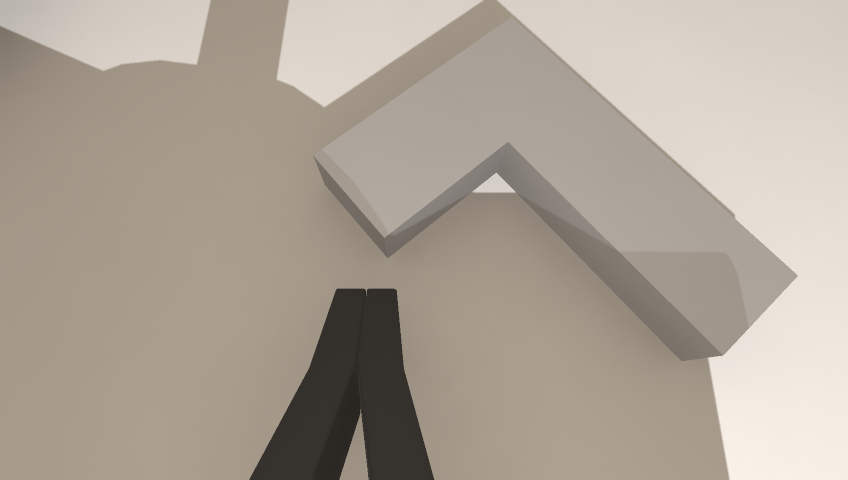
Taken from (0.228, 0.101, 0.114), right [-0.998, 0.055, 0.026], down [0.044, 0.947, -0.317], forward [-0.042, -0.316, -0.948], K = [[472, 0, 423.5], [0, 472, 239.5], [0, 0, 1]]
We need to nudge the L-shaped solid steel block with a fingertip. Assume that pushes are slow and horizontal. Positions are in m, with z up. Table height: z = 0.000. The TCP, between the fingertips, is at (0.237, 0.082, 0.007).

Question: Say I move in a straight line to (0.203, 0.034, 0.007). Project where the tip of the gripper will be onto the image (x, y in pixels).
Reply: (491, 123)

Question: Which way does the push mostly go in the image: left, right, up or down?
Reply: up

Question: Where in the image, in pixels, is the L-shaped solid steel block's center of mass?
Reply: (539, 176)

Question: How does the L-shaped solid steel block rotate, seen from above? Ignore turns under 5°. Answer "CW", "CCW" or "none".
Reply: CW
